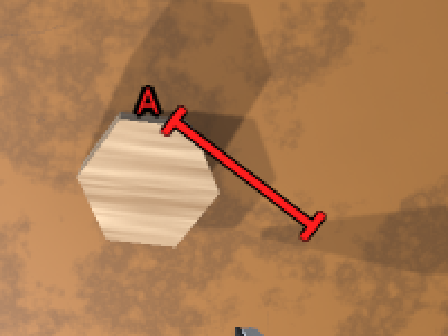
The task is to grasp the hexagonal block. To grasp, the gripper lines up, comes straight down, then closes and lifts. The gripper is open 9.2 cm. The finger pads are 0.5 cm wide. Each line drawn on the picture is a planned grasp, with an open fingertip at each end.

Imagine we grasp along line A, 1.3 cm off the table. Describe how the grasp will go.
A finger hits the hexagonal block on the way in.
